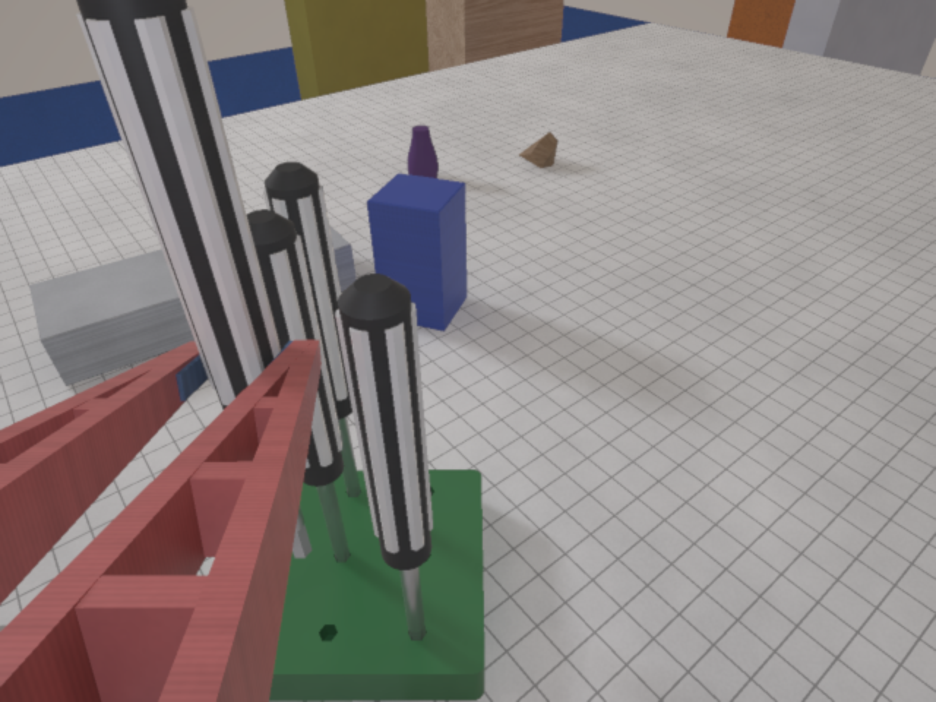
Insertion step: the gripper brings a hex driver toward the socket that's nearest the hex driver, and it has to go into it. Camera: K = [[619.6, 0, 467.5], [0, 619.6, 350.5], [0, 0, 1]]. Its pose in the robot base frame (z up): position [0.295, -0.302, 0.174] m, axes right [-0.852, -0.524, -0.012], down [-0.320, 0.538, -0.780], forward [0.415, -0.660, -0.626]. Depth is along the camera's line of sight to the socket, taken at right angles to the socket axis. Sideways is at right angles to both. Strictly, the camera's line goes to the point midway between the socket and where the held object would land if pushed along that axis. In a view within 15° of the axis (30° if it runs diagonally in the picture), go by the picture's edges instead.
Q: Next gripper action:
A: It's lined up and straight, so slide it straight in.
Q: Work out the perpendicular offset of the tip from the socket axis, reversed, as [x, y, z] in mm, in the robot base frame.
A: [-0.2, 0.0, 0.0]
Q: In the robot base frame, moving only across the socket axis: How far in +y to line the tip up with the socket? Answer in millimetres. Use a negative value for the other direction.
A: 0.0
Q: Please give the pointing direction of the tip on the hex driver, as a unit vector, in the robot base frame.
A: [0.00, 0.00, -1.00]
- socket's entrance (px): (328, 632)
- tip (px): (302, 550)
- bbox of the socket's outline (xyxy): [318, 624, 337, 640]
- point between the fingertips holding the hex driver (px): (256, 352)
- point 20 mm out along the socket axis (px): (315, 591)
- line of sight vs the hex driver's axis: 36°
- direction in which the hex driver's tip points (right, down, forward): [0.01, 0.78, 0.63]
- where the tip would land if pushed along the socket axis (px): (327, 632)
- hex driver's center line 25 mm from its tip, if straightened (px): (279, 477)
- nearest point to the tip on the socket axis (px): (302, 551)
